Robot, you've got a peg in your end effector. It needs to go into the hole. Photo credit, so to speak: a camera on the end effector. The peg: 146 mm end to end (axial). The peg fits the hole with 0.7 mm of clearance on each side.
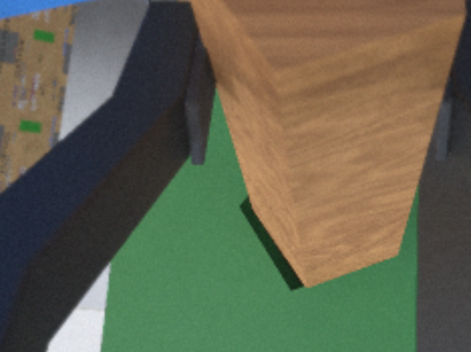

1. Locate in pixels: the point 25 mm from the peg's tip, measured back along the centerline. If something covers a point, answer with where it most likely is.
(332, 182)
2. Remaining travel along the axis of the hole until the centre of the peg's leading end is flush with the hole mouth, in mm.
Hard to tell from nearly end-on: roughly 0 to 15 mm. A look from the side would settle it.
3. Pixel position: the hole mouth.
(320, 208)
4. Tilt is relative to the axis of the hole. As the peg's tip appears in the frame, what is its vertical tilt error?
Tip tilted down
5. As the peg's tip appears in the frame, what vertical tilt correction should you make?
Tip tilted up
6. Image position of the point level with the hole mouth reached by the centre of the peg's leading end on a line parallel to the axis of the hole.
(332, 208)
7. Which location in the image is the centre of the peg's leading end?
(332, 208)
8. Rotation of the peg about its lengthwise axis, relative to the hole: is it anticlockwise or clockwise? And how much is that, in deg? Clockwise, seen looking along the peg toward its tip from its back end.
2.2° anticlockwise
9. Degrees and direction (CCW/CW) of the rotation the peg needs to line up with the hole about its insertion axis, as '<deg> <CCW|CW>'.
2.2 CW
